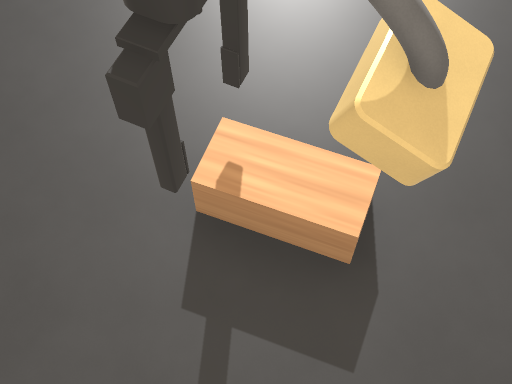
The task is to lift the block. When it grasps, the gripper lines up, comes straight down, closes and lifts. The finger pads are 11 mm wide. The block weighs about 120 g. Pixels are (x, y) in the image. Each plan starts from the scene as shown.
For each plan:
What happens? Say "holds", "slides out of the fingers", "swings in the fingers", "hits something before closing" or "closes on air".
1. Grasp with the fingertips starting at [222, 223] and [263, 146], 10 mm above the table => holds
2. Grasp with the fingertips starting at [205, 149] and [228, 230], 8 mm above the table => slides out of the fingers
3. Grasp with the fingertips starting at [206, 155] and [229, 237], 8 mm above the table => slides out of the fingers
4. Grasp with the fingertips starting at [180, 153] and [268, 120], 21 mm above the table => slides out of the fingers
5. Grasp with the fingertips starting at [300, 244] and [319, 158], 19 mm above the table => holds
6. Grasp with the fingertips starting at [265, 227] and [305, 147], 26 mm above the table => holds
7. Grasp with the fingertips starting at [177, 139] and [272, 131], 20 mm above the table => slides out of the fingers
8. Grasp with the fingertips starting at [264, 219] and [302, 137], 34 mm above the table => holds
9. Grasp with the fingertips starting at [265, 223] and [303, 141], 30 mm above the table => holds
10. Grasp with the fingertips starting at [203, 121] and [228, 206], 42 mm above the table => closes on air
